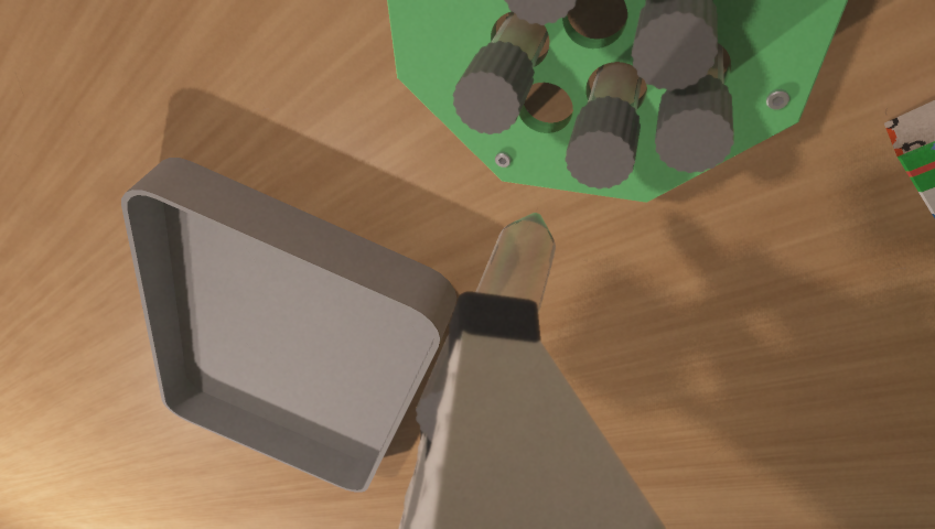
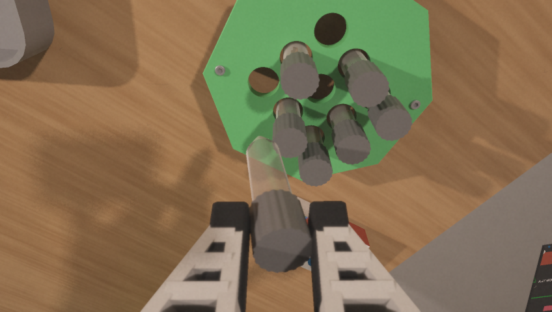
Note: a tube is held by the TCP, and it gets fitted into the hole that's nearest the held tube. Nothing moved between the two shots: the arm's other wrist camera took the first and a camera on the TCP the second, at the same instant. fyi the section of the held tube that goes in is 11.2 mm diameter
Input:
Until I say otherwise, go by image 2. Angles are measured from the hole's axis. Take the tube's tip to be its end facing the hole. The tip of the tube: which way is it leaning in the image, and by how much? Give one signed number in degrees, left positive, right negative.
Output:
8°

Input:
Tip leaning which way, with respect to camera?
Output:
Away from the camera.

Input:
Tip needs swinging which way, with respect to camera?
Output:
Toward the camera.

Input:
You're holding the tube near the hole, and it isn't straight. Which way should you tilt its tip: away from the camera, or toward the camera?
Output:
toward

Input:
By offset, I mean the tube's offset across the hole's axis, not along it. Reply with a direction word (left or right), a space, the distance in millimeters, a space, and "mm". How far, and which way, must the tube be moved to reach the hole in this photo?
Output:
left 0.7 mm

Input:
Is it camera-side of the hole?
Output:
No.

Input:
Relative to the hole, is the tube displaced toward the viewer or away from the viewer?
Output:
Away from the viewer

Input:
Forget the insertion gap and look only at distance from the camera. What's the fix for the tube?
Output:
Move it toward the camera.
